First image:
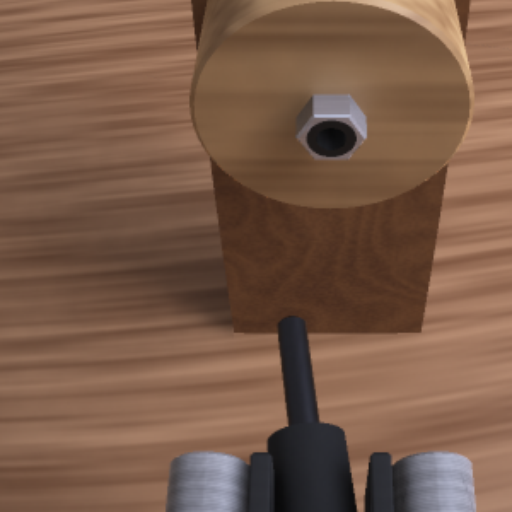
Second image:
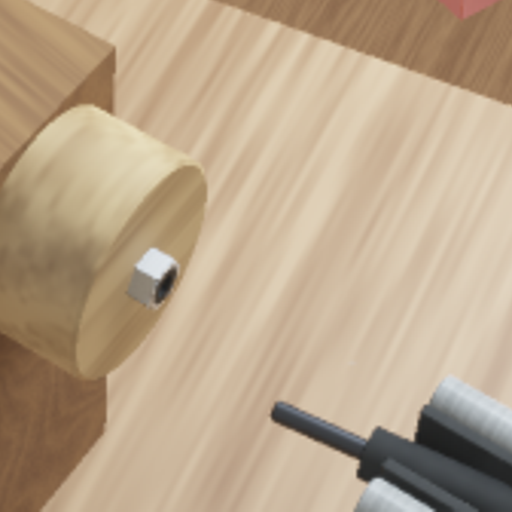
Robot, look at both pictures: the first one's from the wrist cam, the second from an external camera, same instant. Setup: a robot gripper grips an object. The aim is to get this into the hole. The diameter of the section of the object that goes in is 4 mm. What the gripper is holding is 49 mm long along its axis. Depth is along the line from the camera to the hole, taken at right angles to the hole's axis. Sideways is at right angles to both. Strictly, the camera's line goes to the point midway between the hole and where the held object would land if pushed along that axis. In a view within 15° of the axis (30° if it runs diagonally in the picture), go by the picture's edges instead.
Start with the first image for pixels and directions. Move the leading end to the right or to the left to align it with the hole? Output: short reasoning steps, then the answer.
Leading end at (291, 321), hole at (331, 139)
Gap along the axis ≈ 27.0 mm
Pushed straight in, it lands at (295, 178)
Its miss has a component of 35.9 px to the left
Scale that way ≈ 6.49 px/mm
Offset = 35.9 / 6.49 = 5.5 mm
Final answer: right

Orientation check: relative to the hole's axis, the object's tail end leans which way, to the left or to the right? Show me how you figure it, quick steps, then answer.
Leading end at (291, 321)
20 mm back along its center line: (307, 453)
If it were straight, that would be at (287, 453)
The difference has a component of 20.2 px to the right
At about 8.21 px/mm, that's 20.2 / 8.21 = 2.5 mm
Its tail end leans asin(2.5 / 20) = 7° that way, so its leading end points to the left
Final answer: right

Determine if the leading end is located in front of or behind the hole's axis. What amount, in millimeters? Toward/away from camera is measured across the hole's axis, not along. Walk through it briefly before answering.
The first image: leading end at (291, 321), hole at (331, 139)
The second image: leading end at (273, 409), hole at (165, 285)
Let g be the gap along the axis, d the offset away from the first image's camera, and s the offset to the right in the first image
s ≈ -5.5 mm
In the first image it looks 24.8 mm out along the axis: 0.69 g + 0.72 d + 0.02 s = 24.8
In the second image it looks 26.9 mm out along the axis: 0.95 g + 0.26 d + 0.18 s = 26.9
Solving: g = 27.0 mm, d = 8.8 mm
Final answer: behind, 8.8 mm

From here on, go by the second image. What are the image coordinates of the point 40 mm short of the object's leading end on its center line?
(486, 506)

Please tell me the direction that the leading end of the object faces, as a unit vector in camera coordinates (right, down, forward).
[-0.87, -0.32, 0.37]

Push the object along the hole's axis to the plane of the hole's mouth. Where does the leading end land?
(146, 336)
